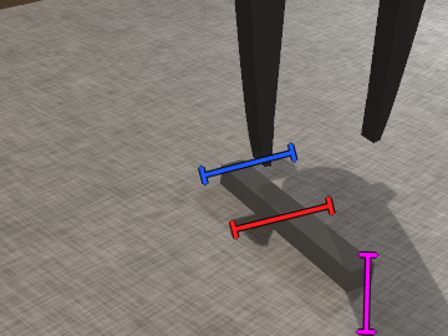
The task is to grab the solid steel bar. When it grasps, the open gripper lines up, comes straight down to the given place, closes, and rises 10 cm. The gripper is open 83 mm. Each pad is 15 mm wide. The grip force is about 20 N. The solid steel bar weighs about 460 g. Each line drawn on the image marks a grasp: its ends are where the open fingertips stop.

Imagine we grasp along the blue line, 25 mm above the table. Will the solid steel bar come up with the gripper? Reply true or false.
false
